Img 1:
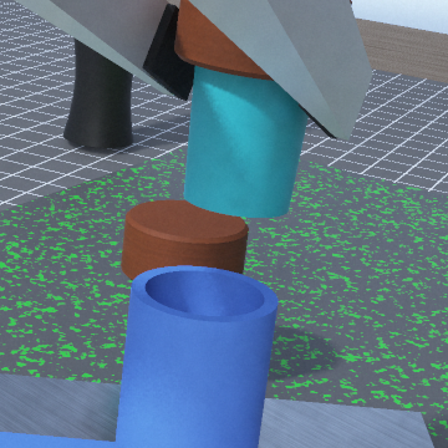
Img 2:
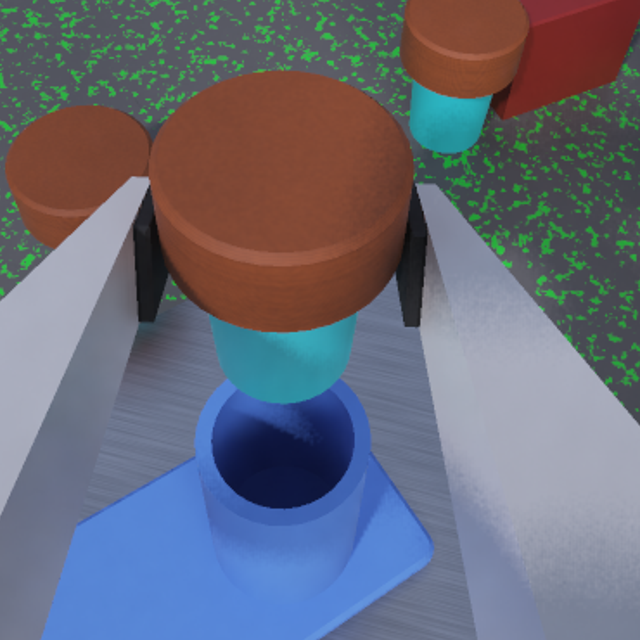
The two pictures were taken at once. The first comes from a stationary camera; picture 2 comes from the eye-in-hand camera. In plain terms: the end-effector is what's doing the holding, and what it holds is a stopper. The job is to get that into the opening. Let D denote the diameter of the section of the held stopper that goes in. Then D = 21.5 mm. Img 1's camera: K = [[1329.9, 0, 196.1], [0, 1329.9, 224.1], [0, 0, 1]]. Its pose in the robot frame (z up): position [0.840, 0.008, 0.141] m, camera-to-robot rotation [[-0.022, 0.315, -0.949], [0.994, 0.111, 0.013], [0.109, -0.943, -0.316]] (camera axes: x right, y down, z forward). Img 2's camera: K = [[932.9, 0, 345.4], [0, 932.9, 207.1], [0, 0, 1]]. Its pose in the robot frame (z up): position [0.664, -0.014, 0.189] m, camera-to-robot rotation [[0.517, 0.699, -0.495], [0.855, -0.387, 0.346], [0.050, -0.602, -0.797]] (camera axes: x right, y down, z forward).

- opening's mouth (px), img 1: x=204, y=292
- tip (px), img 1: x=236, y=202
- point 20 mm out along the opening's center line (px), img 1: x=217, y=188
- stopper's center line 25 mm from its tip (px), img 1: x=255, y=68
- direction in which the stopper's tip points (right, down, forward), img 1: [-0.13, 0.95, 0.27]
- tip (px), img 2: x=284, y=343
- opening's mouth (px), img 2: x=283, y=438
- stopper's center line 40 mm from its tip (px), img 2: x=282, y=155
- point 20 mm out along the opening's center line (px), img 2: x=282, y=379
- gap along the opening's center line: 16 mm
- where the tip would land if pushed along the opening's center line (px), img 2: x=284, y=391
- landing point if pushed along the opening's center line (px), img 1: x=226, y=281

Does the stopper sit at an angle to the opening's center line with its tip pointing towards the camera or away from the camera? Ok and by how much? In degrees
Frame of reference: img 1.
towards, 3°

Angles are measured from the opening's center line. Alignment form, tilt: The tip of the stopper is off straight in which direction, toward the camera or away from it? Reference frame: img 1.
The tip is off straight by 3° toward the camera.

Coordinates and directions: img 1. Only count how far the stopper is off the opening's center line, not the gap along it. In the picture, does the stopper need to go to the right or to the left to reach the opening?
It needs to go to the left.

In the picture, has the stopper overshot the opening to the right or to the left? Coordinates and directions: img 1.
It has overshot to the right.

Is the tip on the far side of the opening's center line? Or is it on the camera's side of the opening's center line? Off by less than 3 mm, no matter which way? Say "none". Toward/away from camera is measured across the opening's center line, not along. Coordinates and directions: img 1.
far side

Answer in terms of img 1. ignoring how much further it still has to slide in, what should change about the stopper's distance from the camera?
make it closer
